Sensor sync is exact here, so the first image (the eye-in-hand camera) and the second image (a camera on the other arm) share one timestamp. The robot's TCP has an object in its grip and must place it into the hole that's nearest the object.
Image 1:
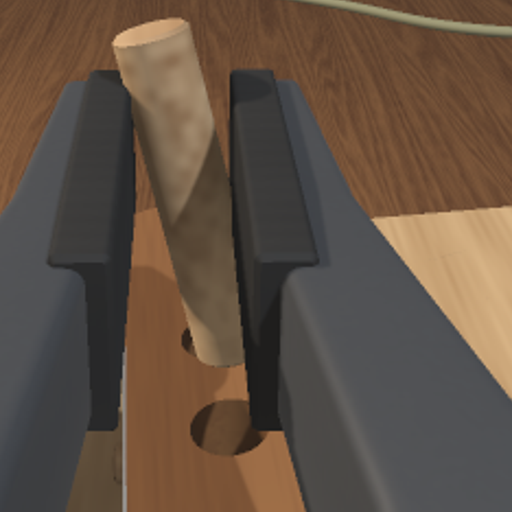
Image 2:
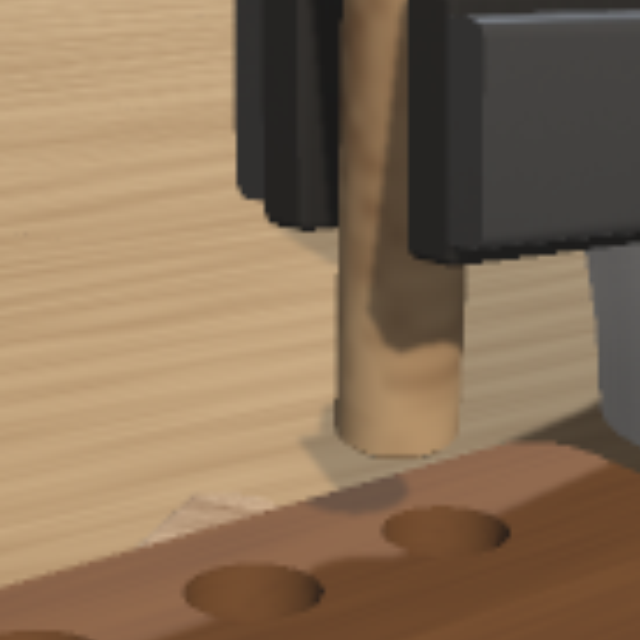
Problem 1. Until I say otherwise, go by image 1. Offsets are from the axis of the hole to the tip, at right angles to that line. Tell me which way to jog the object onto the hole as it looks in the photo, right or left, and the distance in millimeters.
Left, 1 millimeter

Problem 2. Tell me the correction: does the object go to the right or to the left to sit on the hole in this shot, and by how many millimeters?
To the left, 1 millimeter

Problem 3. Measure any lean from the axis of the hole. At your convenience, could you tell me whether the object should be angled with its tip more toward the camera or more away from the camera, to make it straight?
Away

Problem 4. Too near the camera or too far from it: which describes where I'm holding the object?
Too far from it.

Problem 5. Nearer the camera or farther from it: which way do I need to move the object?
Nearer the camera.

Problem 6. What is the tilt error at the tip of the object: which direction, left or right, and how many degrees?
Right, 7.1°

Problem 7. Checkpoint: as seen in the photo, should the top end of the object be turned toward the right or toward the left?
right

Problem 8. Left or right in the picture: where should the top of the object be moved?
Right
